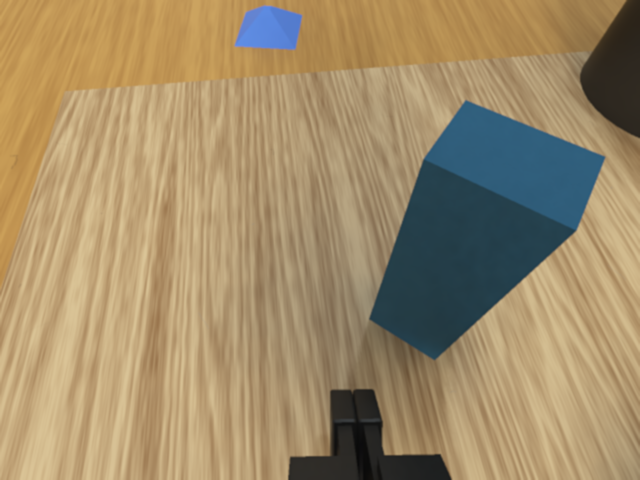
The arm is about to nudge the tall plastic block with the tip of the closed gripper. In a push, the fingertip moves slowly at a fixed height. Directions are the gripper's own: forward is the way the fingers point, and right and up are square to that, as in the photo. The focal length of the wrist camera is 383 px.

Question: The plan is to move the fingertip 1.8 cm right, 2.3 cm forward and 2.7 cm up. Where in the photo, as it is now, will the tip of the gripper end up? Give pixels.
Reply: [397, 309]

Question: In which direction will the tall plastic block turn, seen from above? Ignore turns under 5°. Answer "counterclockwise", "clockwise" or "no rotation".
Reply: clockwise

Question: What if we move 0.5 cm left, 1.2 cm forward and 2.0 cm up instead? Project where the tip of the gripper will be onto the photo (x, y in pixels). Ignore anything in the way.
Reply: [333, 345]
